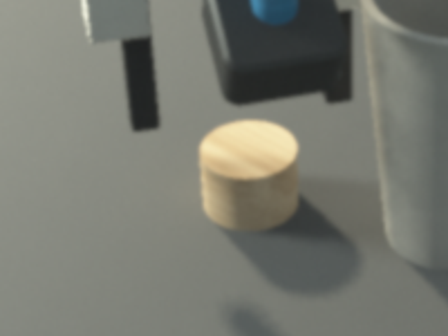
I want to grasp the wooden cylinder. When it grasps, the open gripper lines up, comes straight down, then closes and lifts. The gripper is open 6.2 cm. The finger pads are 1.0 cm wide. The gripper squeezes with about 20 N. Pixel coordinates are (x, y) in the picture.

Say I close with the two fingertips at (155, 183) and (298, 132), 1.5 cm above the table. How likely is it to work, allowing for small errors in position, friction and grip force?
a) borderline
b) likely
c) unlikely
a
